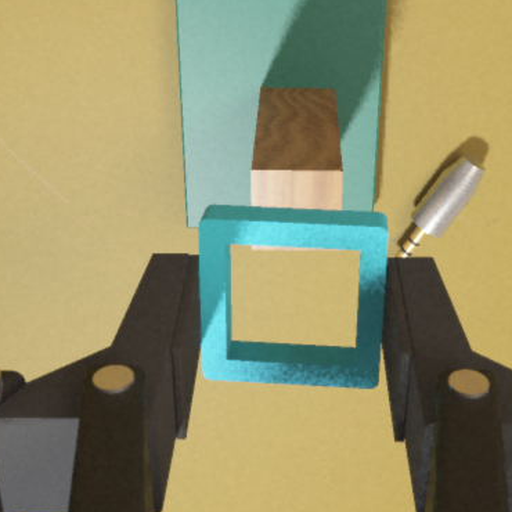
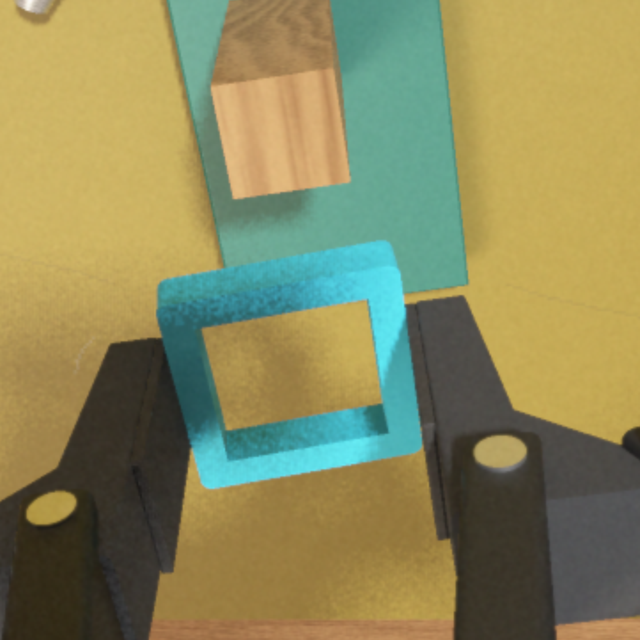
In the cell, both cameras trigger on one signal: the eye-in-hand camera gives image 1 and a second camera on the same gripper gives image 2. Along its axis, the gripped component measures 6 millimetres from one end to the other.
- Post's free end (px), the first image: (296, 211)
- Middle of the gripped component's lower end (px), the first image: (294, 288)
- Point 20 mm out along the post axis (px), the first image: (296, 261)
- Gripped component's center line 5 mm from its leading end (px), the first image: (291, 304)
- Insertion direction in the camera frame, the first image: [0.00, -0.48, 0.88]
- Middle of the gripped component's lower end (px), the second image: (291, 353)
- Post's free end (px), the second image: (281, 135)
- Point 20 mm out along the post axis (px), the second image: (279, 189)
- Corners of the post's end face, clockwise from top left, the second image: (210, 86), (333, 67), (350, 182), (233, 199)
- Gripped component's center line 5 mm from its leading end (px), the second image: (295, 379)
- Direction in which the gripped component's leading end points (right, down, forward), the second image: [-0.08, -0.54, 0.84]
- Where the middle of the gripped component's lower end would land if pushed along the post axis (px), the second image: (294, 196)
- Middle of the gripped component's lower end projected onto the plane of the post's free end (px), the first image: (295, 165)
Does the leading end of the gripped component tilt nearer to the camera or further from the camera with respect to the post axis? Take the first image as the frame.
Further
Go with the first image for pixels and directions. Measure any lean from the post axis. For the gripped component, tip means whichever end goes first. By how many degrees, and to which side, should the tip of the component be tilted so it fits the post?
4° to the left
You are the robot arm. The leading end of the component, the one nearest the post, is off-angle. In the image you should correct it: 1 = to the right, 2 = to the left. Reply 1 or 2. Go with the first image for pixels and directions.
2
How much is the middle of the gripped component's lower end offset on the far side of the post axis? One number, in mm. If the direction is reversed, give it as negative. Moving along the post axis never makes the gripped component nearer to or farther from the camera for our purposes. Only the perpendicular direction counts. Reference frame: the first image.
-10.2
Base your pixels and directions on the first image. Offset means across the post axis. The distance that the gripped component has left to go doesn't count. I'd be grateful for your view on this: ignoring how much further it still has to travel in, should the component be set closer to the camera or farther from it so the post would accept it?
farther
